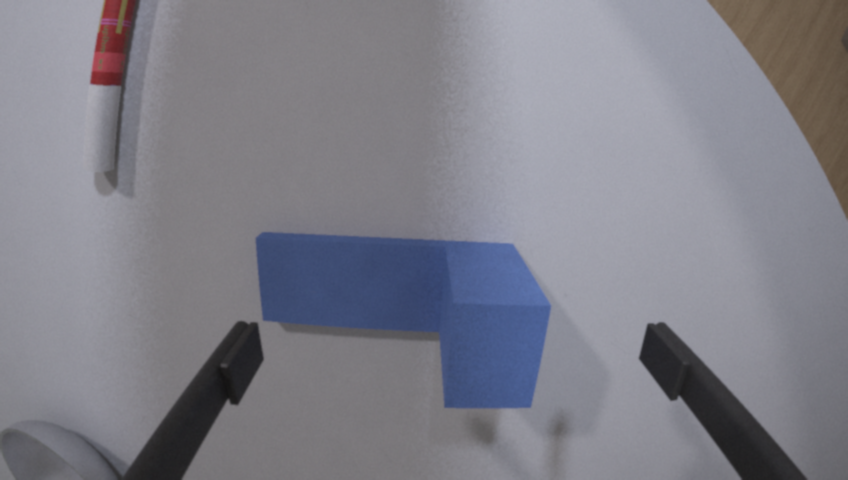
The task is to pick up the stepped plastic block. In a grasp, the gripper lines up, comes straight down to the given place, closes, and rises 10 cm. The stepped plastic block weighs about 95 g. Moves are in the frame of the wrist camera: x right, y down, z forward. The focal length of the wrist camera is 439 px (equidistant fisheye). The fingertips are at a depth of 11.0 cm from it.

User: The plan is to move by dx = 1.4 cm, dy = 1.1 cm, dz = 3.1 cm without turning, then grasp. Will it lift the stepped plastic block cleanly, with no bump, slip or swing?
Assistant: Yes

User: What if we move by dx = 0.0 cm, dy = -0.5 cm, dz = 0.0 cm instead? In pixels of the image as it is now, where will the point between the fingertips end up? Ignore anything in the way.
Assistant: (458, 328)

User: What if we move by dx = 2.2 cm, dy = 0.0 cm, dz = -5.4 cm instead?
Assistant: (633, 426)

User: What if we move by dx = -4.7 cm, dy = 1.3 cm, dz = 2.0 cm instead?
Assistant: (300, 368)

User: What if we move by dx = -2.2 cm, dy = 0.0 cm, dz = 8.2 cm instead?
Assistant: (394, 302)

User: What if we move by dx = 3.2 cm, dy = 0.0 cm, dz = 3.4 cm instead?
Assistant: (544, 320)

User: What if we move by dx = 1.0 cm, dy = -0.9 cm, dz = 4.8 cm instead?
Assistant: (476, 290)

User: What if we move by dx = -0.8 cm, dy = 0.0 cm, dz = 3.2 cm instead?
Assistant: (428, 324)

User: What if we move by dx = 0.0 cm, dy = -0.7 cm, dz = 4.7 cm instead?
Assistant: (448, 297)
